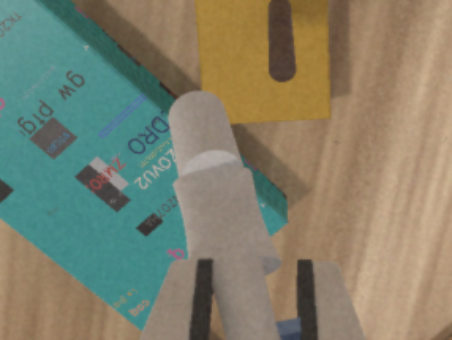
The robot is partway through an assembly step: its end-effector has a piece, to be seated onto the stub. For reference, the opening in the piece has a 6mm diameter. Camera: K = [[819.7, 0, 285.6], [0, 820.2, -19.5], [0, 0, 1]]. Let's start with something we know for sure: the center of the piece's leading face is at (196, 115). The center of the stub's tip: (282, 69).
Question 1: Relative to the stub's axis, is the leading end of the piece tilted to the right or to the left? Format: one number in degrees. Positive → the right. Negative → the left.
-12

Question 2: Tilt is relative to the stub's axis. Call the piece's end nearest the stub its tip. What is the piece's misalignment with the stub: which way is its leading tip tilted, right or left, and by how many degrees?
Left, 12 degrees

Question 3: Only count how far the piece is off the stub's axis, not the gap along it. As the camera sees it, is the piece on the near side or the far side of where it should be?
the far side

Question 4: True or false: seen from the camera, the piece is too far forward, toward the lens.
False
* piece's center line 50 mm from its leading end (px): (241, 292)
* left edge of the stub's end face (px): (268, 68)
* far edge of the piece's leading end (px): (195, 140)
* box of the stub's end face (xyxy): [268, 56, 296, 82]
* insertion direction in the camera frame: [-0.02, -0.31, 0.95]
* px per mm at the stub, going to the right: 5.1
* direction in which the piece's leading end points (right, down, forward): [-0.22, -0.33, 0.92]
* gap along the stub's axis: 6.4 mm
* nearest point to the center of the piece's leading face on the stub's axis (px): (283, 83)
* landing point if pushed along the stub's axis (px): (199, 100)
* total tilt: 12°
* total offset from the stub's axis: 17.8 mm
